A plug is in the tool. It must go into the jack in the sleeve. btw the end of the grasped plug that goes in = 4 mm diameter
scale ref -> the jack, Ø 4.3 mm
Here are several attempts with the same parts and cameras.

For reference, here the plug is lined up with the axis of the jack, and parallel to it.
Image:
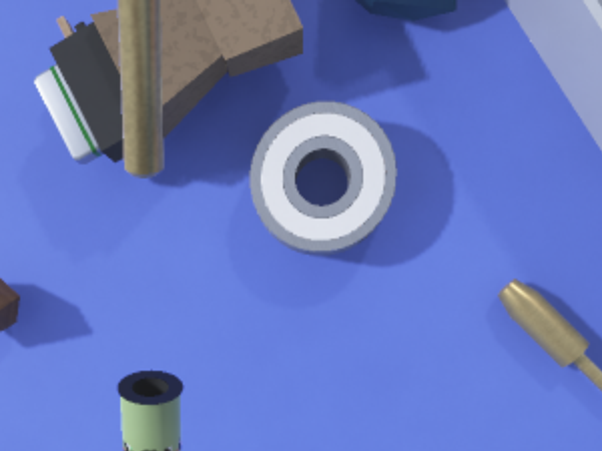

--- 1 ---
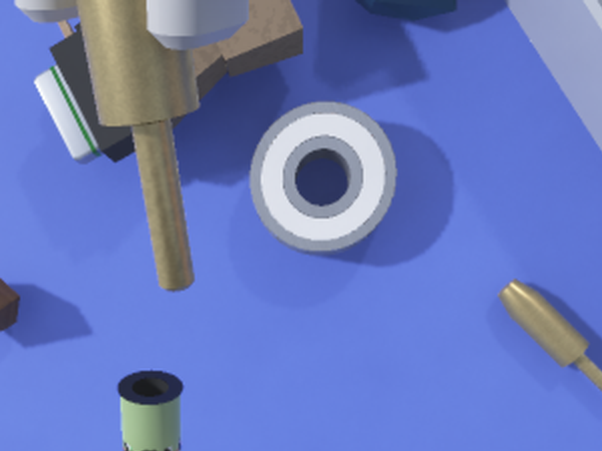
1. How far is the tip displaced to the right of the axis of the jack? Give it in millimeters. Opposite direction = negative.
3.3

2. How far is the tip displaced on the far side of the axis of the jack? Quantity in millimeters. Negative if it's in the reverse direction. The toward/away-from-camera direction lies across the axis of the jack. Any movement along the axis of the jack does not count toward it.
-1.2
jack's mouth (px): (150, 387)

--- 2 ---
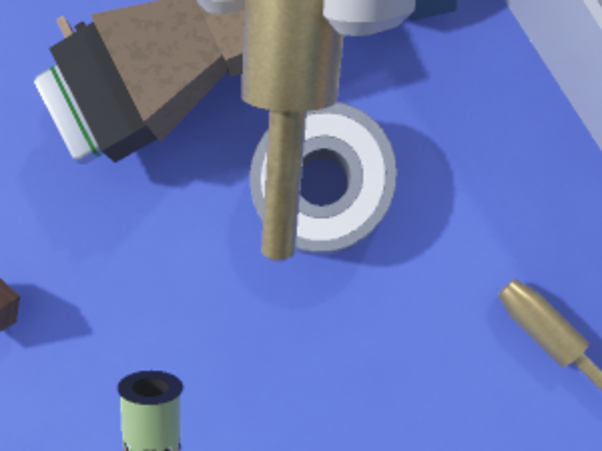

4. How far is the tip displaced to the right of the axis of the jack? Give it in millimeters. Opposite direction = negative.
14.8

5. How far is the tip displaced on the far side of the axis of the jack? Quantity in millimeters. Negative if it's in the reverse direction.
8.8
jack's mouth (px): (150, 387)

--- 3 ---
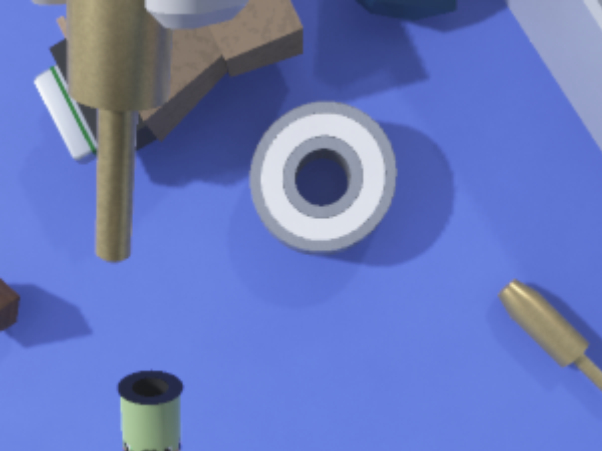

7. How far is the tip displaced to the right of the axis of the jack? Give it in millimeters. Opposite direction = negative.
-3.7

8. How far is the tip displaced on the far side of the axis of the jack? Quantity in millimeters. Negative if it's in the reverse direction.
3.9
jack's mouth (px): (150, 387)
